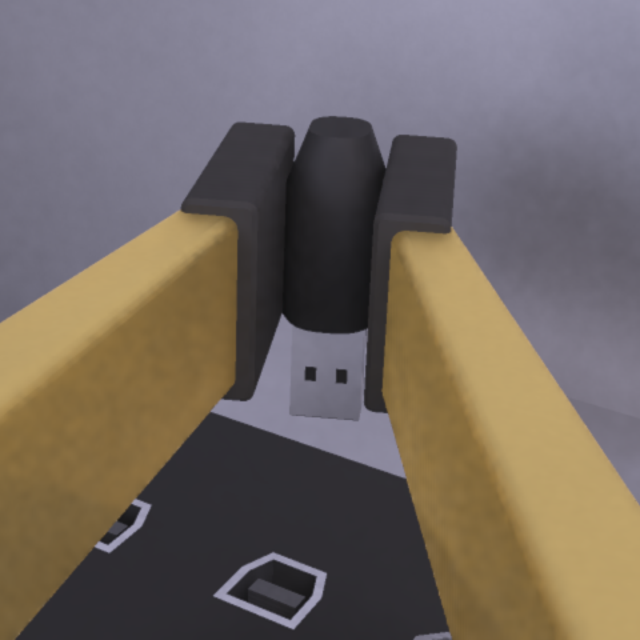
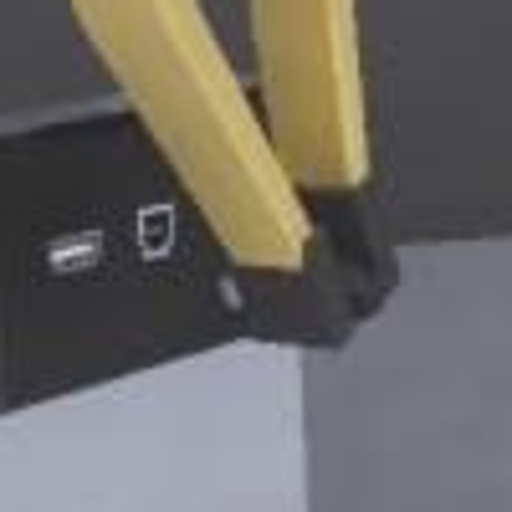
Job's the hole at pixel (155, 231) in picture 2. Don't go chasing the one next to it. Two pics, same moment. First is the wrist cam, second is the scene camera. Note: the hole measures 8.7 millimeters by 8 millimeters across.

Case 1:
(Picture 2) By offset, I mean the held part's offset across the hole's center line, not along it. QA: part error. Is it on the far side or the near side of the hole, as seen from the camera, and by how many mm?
Far side, 1.7 mm
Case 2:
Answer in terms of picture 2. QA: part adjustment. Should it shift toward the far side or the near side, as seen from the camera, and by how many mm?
Near side, 1.7 mm
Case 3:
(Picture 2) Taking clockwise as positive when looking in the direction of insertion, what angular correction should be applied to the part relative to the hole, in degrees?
23.4°
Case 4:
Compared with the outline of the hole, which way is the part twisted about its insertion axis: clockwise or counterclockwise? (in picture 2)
It's twisted counterclockwise.
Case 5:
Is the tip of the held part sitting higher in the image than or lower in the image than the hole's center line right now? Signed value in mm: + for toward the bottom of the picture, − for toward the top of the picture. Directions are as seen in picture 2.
9.4
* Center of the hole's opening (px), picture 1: (276, 587)
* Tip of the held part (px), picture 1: (328, 402)
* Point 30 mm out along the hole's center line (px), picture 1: (284, 357)
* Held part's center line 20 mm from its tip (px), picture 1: (335, 245)
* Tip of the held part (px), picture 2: (233, 284)
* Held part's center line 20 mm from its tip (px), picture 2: (315, 291)
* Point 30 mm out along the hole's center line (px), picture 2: (274, 240)
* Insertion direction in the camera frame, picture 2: [-0.78, -0.10, 0.61]
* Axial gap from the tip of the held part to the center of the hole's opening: 19.7 mm
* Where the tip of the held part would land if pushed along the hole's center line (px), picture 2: (157, 277)
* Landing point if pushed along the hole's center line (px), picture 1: (321, 543)
